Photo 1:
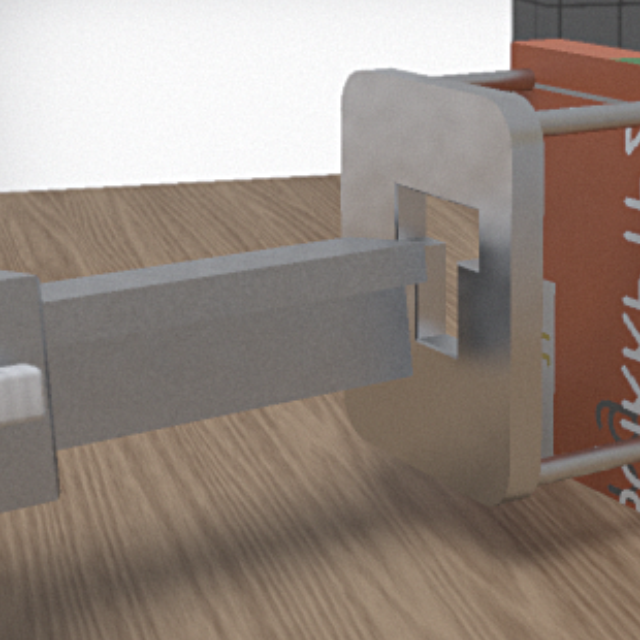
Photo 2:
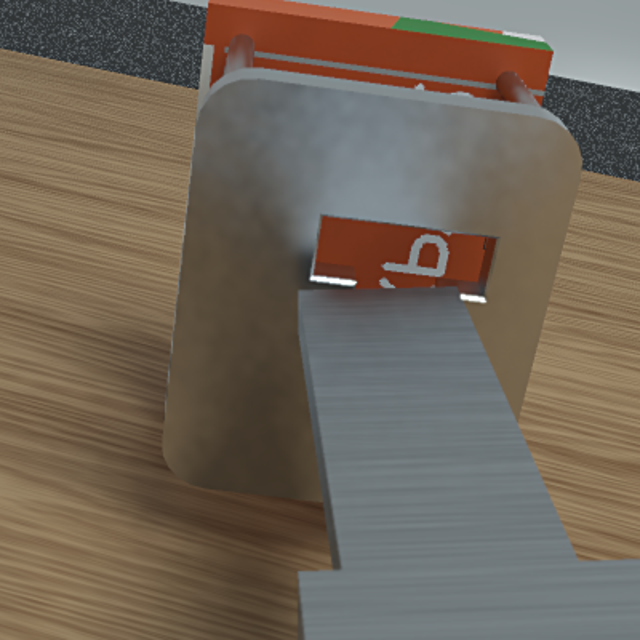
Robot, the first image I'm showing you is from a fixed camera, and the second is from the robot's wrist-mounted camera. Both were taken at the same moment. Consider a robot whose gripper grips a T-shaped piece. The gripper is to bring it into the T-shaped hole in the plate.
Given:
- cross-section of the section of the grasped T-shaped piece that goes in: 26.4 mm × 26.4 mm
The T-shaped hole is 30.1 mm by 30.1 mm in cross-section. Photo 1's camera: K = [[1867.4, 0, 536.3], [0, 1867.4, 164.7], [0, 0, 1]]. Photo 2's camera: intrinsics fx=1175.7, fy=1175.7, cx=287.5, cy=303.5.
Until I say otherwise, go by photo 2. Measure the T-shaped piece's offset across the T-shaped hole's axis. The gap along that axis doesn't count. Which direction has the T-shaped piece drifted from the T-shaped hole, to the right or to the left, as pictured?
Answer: It has drifted to the left.
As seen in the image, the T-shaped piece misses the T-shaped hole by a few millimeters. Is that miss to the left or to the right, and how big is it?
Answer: To the left, 4.8 mm
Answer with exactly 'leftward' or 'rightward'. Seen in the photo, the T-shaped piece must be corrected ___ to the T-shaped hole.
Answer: rightward
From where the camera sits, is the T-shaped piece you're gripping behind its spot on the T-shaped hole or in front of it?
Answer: Behind
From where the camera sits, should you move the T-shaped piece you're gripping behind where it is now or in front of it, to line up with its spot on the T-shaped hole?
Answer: In front
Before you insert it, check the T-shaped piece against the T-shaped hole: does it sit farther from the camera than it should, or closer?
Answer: Farther
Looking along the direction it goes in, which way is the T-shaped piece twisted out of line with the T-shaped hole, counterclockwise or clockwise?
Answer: It's twisted 8° counterclockwise out of line.
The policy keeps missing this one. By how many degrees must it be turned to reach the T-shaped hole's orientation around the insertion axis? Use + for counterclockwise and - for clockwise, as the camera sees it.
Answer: -8°
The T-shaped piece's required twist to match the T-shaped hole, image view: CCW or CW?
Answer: CW
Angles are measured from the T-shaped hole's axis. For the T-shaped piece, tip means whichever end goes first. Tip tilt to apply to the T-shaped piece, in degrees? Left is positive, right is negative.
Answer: -3°
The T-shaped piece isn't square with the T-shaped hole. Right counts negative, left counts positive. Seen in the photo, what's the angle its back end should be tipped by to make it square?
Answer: 3°
